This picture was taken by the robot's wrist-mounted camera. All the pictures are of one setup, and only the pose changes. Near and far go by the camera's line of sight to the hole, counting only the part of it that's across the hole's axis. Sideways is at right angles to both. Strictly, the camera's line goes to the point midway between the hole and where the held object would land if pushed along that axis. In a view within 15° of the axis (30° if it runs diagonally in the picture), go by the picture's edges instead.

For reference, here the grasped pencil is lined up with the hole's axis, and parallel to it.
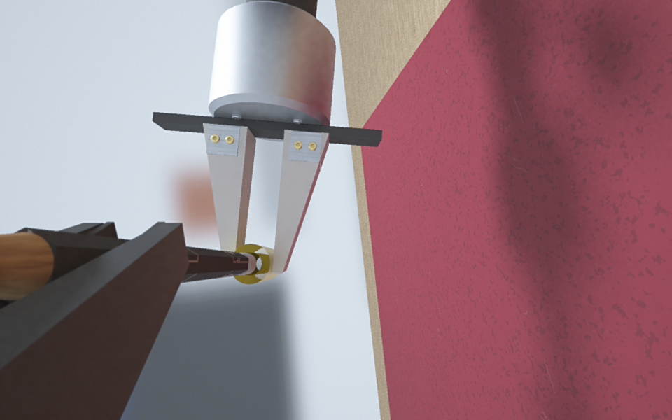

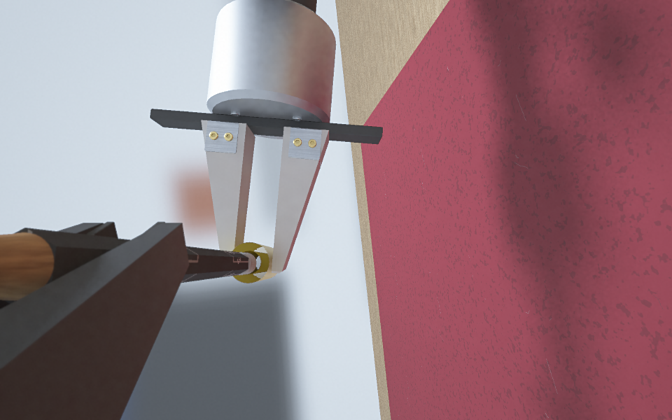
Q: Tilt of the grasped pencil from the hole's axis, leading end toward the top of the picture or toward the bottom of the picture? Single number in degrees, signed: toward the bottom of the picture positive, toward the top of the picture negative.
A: 0
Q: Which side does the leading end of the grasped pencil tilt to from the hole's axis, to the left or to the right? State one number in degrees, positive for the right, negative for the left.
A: 0
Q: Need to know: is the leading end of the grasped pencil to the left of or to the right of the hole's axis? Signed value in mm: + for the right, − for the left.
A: 0
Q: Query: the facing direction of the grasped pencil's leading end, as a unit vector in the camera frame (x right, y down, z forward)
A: [-0.02, 0.16, 0.99]

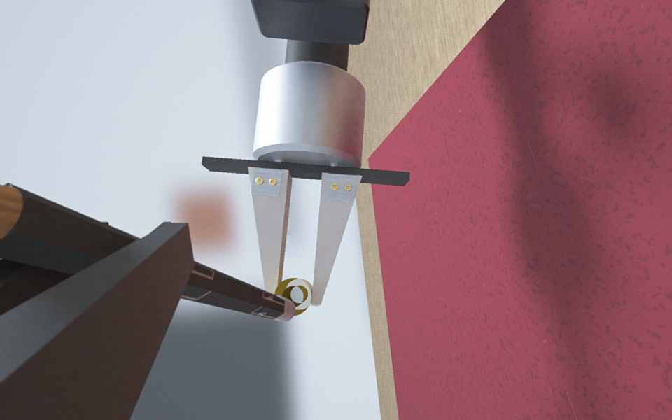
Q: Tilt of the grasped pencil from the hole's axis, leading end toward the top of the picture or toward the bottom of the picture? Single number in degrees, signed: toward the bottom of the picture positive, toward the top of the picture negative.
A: 10
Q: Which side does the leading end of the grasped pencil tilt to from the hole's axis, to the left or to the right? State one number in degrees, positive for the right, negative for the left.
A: 12
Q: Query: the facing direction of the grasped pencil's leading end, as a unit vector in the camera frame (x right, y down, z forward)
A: [0.18, 0.38, 0.91]

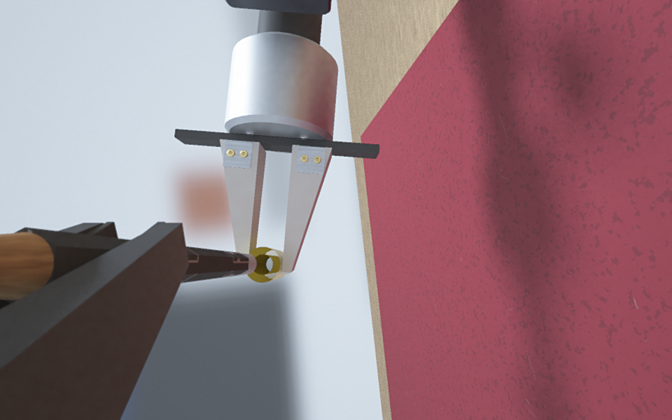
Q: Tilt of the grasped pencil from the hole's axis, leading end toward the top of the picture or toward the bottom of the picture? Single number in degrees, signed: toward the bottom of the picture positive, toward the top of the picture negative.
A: 0
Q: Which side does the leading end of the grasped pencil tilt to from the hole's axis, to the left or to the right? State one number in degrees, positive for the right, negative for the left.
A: 0
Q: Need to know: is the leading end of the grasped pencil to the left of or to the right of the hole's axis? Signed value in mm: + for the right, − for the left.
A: -2
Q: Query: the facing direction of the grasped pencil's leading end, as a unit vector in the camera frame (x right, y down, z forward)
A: [-0.02, 0.16, 0.99]

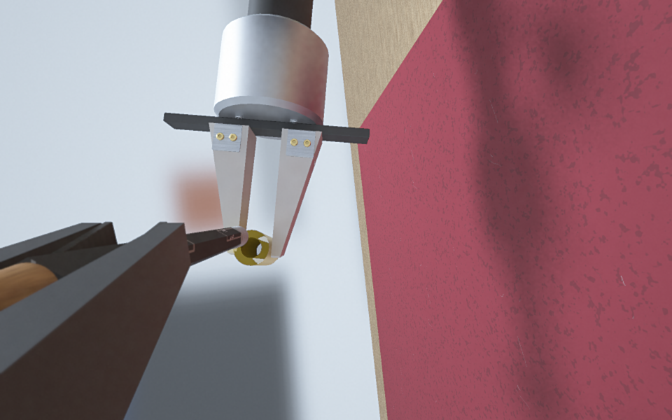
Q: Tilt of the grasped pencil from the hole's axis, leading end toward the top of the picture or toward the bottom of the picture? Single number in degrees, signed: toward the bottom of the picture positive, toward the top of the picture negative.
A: -8
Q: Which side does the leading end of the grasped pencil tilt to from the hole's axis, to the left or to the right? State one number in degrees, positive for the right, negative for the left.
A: -2
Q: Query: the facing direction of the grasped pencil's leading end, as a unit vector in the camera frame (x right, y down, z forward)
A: [-0.06, 0.01, 1.00]

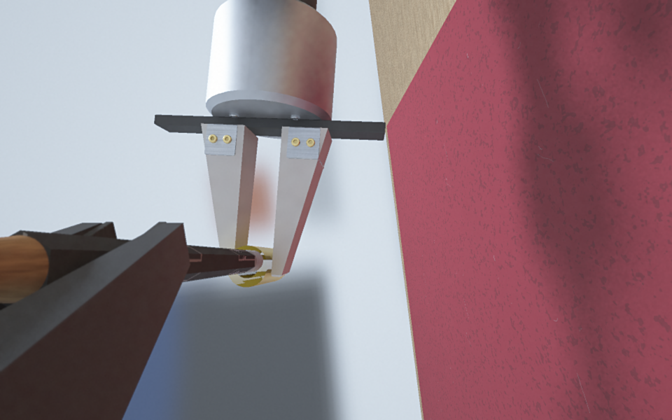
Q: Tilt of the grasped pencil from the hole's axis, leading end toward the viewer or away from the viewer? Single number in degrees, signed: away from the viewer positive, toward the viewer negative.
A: 5
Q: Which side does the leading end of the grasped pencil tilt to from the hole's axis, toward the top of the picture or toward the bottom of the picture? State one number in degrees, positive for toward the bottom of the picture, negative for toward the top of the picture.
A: 0
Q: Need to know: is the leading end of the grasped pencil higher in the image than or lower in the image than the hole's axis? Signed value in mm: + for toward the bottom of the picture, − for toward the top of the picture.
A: -2
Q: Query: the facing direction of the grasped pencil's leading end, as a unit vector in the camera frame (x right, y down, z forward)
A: [0.01, 0.14, 0.99]

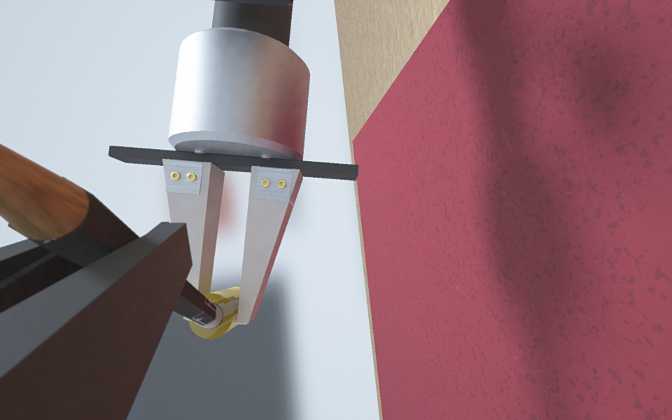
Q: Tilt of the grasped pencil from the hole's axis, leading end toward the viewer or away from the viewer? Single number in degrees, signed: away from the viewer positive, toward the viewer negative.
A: 14
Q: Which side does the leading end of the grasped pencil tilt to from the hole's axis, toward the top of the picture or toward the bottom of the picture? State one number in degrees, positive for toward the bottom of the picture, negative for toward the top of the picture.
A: 10
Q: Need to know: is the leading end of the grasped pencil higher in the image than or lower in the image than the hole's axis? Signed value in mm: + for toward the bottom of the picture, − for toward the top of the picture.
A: 1
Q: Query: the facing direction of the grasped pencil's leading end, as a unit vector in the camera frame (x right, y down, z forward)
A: [-0.16, 0.41, 0.90]
